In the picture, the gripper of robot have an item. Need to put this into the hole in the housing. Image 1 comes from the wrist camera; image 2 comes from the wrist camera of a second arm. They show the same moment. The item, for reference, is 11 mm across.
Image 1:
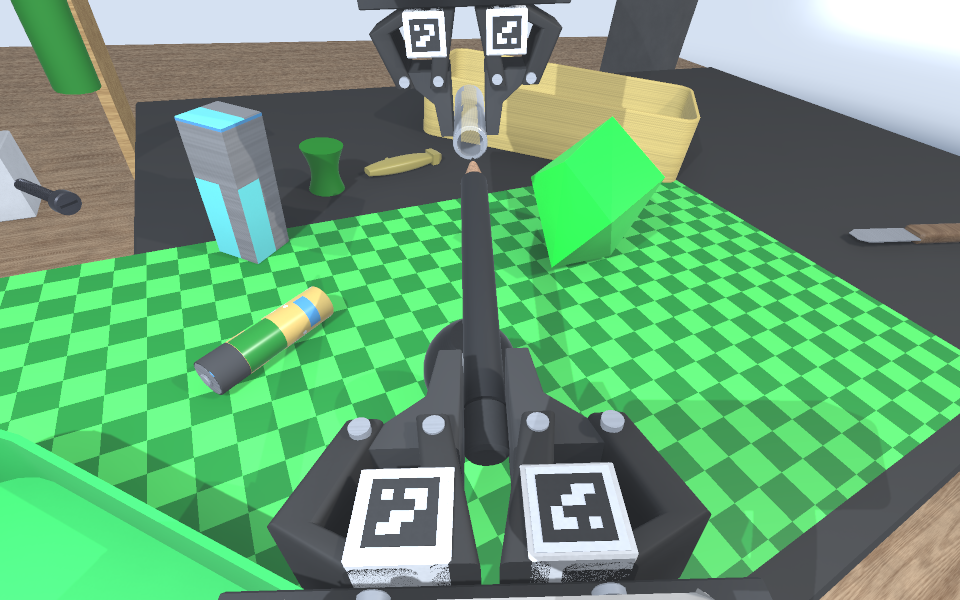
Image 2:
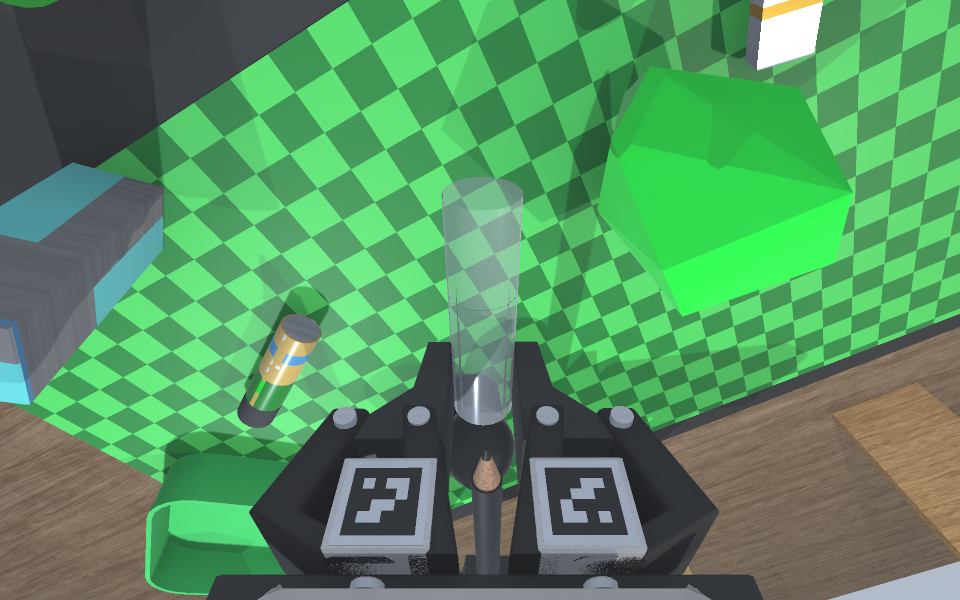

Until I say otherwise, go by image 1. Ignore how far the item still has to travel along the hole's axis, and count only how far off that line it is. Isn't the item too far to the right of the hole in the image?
Yes

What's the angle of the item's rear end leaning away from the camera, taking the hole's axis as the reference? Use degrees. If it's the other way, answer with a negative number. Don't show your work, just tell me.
6

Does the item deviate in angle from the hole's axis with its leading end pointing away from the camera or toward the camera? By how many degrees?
6° toward

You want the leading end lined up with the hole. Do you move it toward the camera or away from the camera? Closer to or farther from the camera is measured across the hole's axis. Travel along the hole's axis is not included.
Away

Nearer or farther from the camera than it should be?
nearer

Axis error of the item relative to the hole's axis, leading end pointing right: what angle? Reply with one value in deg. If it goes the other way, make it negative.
-1

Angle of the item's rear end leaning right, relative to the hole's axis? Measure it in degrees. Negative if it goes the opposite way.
1
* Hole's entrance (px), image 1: (470, 143)
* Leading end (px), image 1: (472, 158)
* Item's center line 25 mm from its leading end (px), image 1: (474, 190)
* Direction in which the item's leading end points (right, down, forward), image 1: [-0.04, -0.73, 0.68]
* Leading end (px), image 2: (486, 449)
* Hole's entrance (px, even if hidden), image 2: (483, 402)
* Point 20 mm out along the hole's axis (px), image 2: (483, 444)
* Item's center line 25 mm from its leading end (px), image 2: (486, 485)
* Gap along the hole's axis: 0.0205 m
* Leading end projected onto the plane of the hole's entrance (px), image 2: (486, 406)
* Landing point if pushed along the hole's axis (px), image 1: (472, 140)
